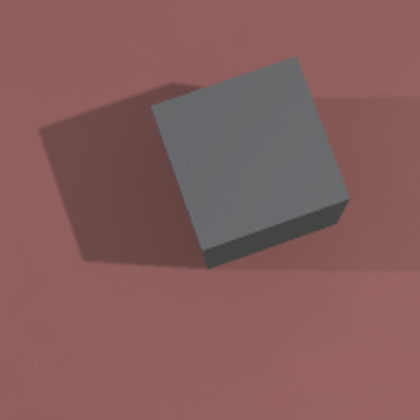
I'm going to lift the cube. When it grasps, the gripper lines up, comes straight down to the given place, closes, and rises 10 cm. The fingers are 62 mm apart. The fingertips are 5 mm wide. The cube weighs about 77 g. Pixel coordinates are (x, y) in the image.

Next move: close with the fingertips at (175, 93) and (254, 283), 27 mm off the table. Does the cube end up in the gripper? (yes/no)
yes
